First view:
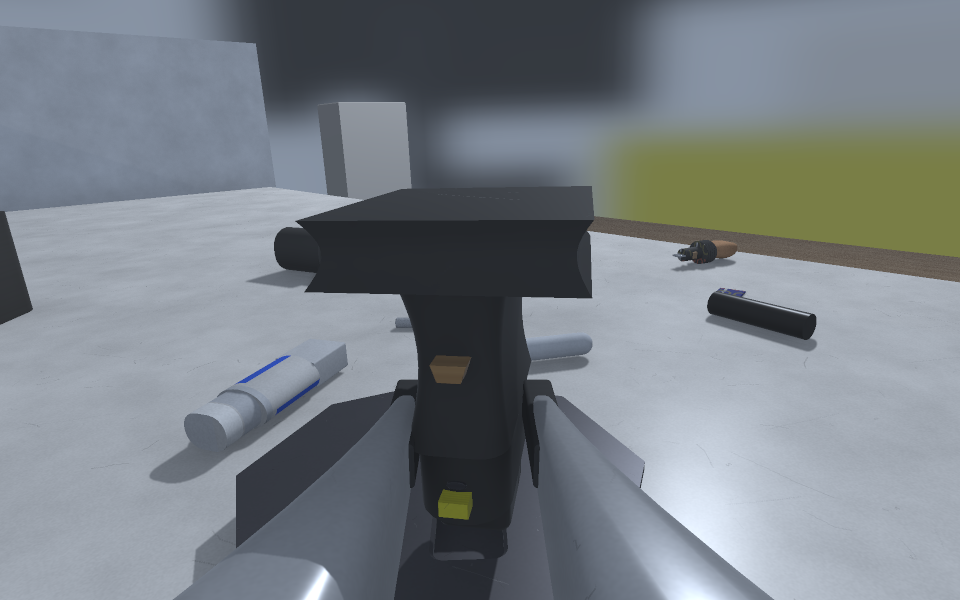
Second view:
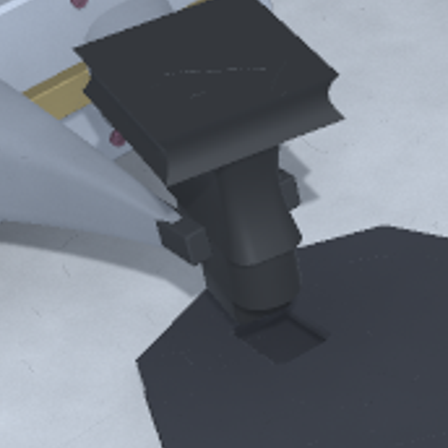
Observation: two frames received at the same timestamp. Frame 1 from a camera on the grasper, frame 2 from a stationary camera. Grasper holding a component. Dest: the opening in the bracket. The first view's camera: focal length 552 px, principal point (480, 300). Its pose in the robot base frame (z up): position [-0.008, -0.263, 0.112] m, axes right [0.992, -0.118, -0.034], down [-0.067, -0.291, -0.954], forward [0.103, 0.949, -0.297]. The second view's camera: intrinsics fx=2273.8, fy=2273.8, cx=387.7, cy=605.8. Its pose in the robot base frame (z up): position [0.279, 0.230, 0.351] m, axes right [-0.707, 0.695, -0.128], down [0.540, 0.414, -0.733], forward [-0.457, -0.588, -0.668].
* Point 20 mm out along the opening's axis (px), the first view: (465, 448)
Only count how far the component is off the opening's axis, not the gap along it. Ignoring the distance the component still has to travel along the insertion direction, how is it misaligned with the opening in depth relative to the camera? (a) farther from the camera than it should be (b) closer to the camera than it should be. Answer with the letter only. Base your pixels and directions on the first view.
b
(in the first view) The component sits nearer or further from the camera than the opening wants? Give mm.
Nearer, 5.0 mm.
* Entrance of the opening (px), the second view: (278, 332)
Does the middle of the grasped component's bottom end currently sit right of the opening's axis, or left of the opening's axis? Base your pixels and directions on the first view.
Right
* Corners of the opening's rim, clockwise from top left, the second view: (227, 328), (278, 300), (330, 335), (279, 364)
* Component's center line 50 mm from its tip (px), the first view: (474, 280)
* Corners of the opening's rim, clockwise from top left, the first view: (438, 492), (500, 490), (504, 555), (431, 557)
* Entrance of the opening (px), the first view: (468, 521)
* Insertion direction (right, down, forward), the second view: [0.13, 0.73, 0.67]
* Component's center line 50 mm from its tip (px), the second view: (214, 121)
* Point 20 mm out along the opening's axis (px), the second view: (265, 265)
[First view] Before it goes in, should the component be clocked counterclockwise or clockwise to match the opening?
counterclockwise
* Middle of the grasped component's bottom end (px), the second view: (249, 295)
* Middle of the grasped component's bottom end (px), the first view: (482, 496)
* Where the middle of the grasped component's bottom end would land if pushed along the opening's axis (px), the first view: (483, 535)
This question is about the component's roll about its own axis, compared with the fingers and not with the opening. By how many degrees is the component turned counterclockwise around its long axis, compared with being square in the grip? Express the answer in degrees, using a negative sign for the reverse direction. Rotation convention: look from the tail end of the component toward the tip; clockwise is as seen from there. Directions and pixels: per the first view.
-11
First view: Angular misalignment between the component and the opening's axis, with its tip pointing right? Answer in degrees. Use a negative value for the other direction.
0
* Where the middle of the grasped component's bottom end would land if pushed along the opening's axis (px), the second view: (256, 330)
